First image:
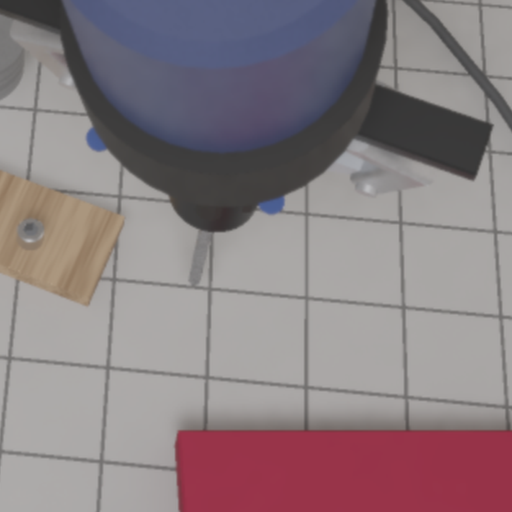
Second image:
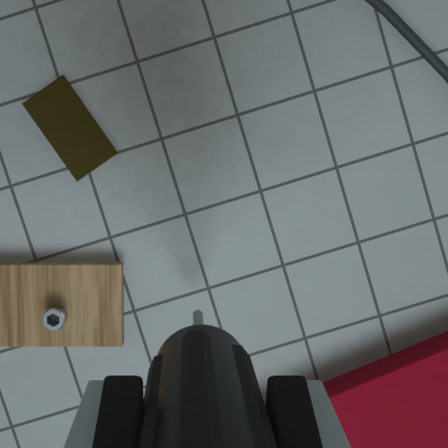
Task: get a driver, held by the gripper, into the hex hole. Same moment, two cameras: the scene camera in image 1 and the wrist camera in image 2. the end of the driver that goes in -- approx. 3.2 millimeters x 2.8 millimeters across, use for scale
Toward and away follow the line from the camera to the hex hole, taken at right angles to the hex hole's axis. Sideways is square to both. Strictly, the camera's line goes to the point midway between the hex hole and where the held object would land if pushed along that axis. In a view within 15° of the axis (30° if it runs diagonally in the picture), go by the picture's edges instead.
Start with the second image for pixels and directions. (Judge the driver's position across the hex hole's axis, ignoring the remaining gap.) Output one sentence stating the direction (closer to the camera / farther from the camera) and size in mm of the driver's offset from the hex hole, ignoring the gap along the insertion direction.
The driver is 16.9 mm closer to the camera.

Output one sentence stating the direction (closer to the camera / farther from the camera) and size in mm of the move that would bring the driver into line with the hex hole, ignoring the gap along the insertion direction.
Move it 16.9 mm farther from the camera.

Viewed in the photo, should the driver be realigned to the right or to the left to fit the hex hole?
Left

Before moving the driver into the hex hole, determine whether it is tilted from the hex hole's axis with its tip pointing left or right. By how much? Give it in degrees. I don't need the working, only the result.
0 degrees

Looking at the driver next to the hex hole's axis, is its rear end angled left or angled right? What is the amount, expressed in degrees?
0 degrees

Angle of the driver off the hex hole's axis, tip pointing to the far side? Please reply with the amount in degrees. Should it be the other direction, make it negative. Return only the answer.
0

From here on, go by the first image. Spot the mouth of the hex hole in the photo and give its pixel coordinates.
[30, 229]

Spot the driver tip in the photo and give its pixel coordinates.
[194, 280]

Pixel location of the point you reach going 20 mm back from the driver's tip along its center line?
[202, 241]

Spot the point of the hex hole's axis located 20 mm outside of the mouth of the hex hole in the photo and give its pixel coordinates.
[33, 188]

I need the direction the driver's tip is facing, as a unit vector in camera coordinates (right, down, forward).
[-0.02, 0.60, 0.80]

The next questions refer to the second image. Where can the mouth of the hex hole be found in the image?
[53, 320]

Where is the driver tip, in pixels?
[197, 314]

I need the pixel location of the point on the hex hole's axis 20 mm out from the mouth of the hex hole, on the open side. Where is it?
[35, 342]

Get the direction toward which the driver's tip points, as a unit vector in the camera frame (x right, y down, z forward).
[0.00, -0.08, 1.00]

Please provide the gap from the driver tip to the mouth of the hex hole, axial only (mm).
1.2

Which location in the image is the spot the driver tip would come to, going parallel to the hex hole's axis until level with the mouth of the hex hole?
[197, 313]

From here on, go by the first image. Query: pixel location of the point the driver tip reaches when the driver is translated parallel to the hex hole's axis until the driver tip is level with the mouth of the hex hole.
[194, 283]
